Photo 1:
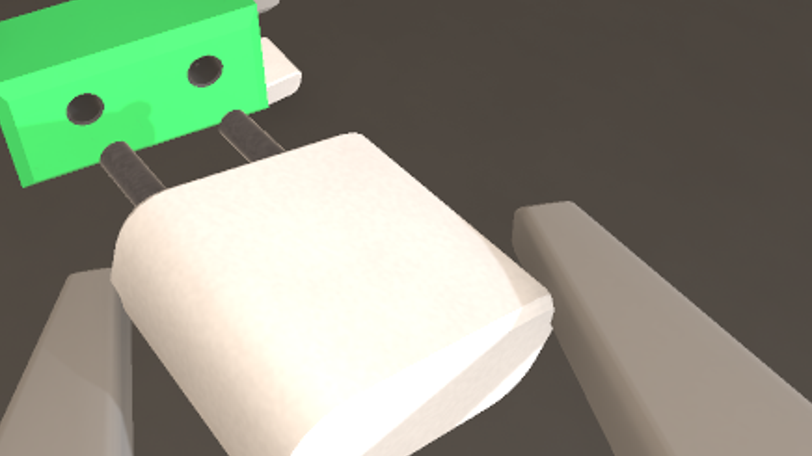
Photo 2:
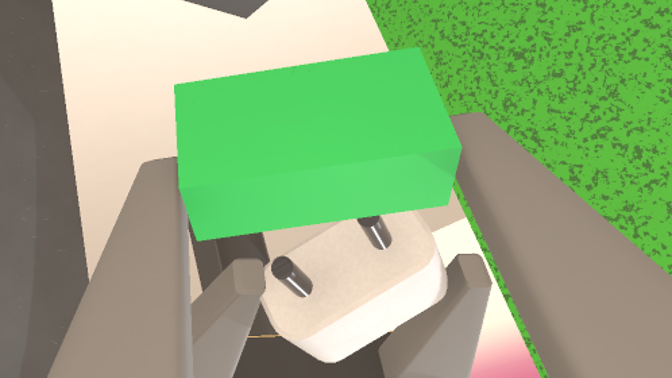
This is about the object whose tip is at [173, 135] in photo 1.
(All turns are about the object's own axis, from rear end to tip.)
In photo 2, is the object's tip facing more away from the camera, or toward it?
Toward
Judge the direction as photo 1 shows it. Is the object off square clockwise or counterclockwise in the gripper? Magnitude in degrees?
Clockwise, 20°
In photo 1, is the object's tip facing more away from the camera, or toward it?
Away
